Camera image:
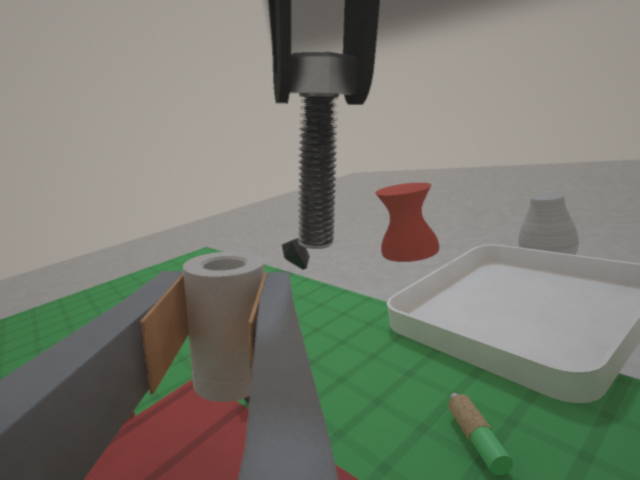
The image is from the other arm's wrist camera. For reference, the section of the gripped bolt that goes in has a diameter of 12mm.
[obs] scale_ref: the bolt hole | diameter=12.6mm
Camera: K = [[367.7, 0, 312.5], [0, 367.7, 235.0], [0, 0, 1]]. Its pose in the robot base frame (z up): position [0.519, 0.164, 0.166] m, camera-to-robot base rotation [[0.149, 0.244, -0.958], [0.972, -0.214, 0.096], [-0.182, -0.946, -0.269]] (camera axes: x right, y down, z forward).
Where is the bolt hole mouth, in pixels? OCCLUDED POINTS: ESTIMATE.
(224, 262)
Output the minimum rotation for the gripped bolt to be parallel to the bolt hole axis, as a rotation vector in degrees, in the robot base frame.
[0, -6, 1]
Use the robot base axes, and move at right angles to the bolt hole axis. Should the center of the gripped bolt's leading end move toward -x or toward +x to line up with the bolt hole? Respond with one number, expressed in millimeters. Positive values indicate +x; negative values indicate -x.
5.7
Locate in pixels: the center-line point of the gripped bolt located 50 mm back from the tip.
(319, 77)
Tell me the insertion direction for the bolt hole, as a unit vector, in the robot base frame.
[0.01, -0.19, -0.98]
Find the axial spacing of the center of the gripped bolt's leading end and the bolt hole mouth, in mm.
3.7 mm
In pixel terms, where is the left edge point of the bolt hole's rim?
(203, 263)
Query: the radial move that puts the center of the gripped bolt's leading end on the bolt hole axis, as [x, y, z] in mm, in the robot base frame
[5.7, -28.5, 5.5]
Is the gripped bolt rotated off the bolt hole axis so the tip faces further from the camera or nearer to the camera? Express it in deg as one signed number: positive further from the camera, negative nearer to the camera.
6
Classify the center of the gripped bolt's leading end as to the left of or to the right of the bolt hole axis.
Right
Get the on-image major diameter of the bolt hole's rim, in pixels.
42 px
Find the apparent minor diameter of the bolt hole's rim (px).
13 px
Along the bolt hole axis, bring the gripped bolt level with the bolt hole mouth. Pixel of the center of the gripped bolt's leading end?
(315, 253)
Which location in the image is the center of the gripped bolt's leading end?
(315, 242)
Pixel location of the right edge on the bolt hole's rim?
(245, 262)
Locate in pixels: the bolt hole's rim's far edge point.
(226, 256)
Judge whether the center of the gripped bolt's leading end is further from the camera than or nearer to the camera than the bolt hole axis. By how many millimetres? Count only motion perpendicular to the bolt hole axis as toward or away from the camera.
Further, 6.7 mm
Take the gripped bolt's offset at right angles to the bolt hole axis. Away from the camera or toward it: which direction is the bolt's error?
Away from the camera.
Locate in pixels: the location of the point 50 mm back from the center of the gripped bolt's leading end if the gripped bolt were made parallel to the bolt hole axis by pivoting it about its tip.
(317, 79)
